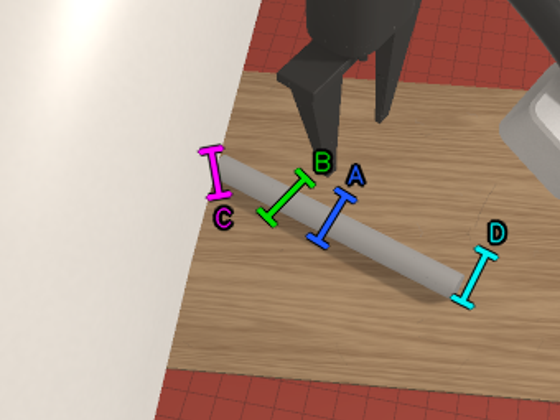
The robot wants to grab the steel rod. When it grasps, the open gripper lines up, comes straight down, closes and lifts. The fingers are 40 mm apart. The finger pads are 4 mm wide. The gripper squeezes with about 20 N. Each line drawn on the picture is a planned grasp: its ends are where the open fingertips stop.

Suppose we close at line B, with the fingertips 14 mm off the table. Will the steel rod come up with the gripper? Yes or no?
No
